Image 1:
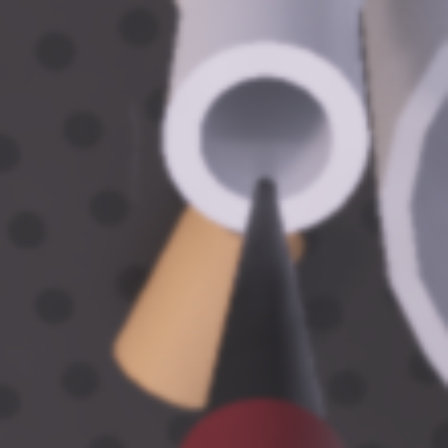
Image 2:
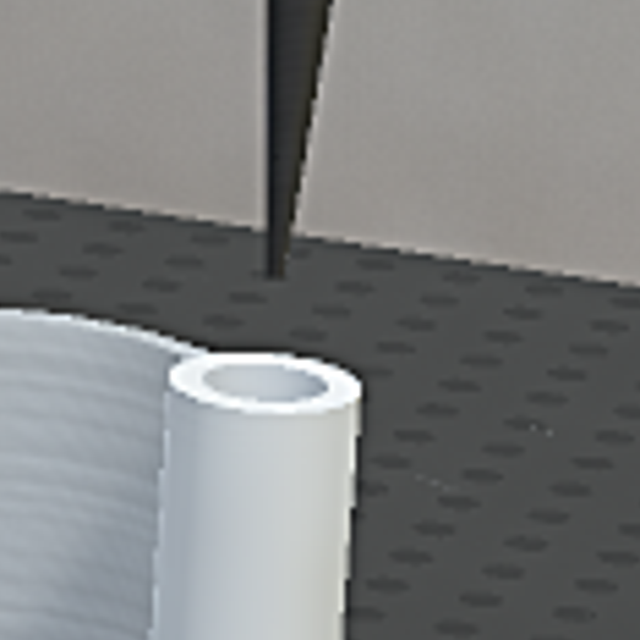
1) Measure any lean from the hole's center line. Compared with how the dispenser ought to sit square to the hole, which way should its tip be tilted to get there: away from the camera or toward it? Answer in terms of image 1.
Away from the camera
